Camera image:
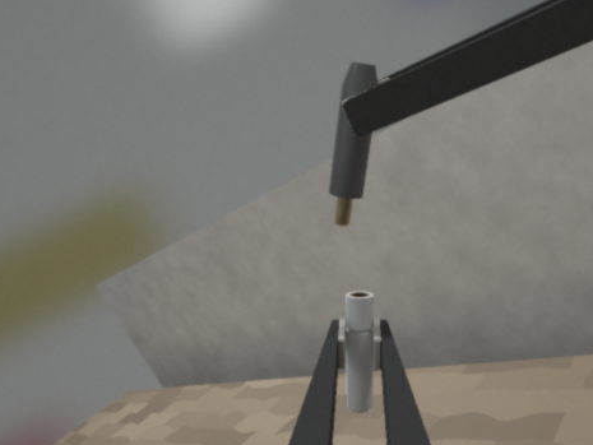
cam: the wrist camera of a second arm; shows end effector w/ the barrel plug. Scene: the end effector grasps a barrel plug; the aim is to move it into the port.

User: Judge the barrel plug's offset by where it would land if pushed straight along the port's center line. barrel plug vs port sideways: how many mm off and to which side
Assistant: 6.4 mm, left

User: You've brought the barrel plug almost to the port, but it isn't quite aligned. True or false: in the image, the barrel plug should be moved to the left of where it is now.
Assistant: False

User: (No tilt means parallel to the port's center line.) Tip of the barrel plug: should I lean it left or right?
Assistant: Right.

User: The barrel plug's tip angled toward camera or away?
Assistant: away
